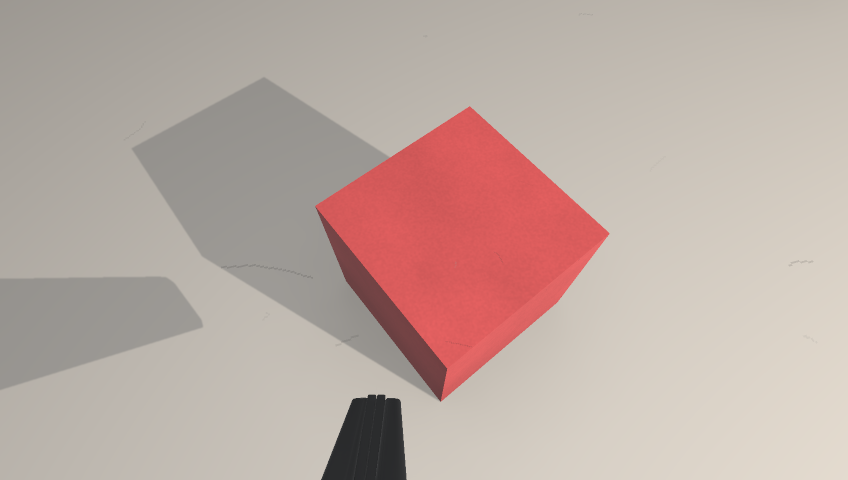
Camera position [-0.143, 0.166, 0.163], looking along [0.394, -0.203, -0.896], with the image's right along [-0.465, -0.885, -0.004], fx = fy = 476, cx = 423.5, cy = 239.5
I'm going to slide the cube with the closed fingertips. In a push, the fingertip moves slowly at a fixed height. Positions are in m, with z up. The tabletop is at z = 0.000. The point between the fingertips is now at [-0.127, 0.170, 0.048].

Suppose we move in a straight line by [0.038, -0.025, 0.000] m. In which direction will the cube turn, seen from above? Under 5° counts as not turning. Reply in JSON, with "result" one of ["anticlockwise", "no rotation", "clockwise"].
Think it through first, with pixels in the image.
The push goes from [377, 414] to [402, 237].
In the image, it goes mostly up.
The center of mass is at [454, 261]. Projected to the push's height, it's at [458, 230].
The push's line passes left of the center of mass.
Pushing up, left of the center of mass, turns it clockwise.
Answer: {"result": "clockwise"}
